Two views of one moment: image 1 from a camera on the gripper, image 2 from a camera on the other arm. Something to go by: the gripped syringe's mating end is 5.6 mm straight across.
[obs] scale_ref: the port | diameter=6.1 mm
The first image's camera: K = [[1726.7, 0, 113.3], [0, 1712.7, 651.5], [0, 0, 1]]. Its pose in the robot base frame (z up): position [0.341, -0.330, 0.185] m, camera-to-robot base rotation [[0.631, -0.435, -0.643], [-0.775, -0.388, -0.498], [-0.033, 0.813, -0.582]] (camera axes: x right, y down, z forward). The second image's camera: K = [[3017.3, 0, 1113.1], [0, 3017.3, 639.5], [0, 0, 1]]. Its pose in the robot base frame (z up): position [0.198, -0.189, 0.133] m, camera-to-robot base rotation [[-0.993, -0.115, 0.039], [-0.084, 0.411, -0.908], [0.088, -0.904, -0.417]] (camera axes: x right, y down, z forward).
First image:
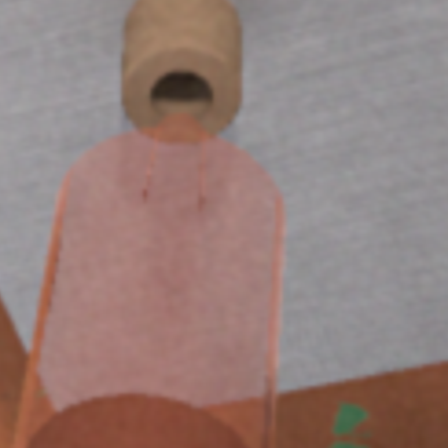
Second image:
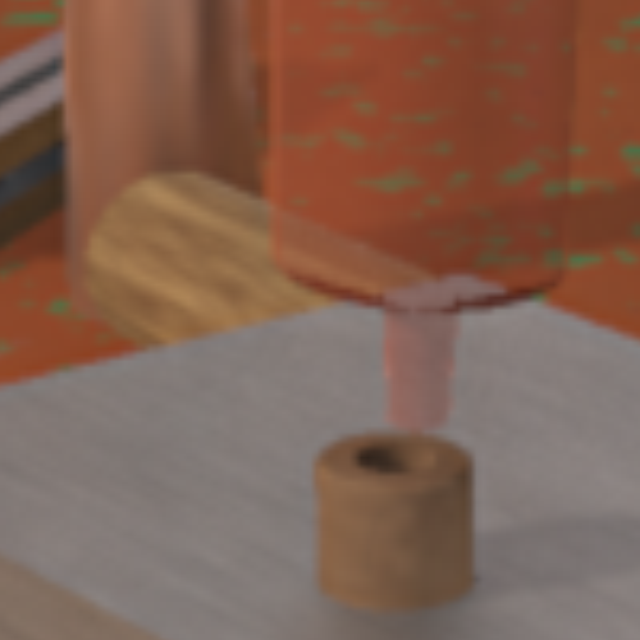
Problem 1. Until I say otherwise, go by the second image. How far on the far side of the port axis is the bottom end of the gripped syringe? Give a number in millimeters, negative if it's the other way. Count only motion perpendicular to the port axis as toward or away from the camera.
0.7
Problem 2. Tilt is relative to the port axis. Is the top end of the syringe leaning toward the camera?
Yes
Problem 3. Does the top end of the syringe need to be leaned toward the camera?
No
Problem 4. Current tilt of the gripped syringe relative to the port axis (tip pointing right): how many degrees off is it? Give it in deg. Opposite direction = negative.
-1
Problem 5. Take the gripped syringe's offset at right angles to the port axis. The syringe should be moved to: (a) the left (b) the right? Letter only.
a
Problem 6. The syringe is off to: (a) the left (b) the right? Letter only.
b
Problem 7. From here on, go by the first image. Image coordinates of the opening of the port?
[181, 97]
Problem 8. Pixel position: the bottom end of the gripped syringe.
[180, 132]
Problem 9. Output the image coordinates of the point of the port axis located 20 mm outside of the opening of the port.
[179, 236]
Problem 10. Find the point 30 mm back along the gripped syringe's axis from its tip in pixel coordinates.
[155, 353]
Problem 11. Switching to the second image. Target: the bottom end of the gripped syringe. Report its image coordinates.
[418, 418]
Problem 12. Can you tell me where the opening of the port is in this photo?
[395, 458]
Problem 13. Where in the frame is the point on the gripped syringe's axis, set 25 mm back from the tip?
[424, 99]
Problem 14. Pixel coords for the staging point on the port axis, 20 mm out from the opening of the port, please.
[392, 201]
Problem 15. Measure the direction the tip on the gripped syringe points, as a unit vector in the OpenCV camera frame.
[-0.12, 0.88, 0.46]
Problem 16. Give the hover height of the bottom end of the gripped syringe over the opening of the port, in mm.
2.9 mm
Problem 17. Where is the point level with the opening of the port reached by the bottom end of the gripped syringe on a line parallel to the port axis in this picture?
[418, 454]
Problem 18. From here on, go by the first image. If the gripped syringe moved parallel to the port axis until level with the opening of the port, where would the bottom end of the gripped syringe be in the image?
[180, 113]
